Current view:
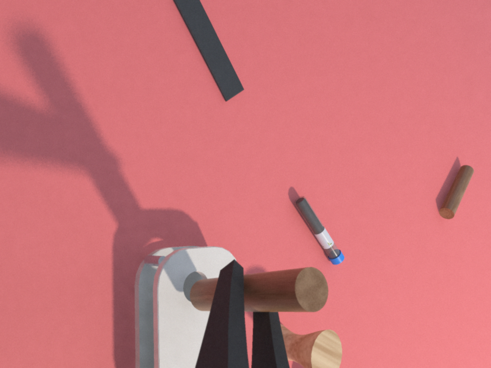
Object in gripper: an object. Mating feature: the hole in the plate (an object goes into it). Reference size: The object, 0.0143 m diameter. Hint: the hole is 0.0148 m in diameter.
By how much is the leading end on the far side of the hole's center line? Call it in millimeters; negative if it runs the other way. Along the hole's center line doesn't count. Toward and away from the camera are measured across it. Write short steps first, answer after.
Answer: Leading end at (203, 295), hole at (196, 286)
Gap along the axis ≈ 8.5 mm
Pushed straight in, it lands at (193, 293)
Its miss has a component of 1.8 px towards the camera
Scale that way ≈ 1.71 px/mm
Offset = 1.8 / 1.71 = 1.1 mm
So: -1.1

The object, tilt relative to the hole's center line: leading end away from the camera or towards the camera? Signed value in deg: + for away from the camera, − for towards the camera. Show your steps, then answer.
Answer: Leading end at (203, 295)
50 mm back along its center line: (267, 291)
If it were straight, that would be at (282, 307)
The difference has a component of 14.7 px towards the camera
At about 1.88 px/mm, that's 14.7 / 1.88 = 7.8 mm
Its rear end leans asin(7.8 / 50) = 9° that way, so its leading end points away from the camera
So: 9

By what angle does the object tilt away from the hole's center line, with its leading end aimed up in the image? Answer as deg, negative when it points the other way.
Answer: -6

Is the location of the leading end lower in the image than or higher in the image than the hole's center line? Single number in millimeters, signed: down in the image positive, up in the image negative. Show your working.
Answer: Leading end at (203, 295), hole at (196, 286)
Gap along the axis ≈ 8.5 mm
Pushed straight in, it lands at (193, 293)
Its miss has a component of 6.9 px down in the image
Scale that way ≈ 2.15 px/mm
Offset = 6.9 / 2.15 = 3.2 mm
So: 3.2
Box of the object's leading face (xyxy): [189, 279, 217, 311]
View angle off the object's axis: 28°
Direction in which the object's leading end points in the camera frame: [-0.55, 0.22, 0.80]
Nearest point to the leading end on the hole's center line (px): (206, 288)
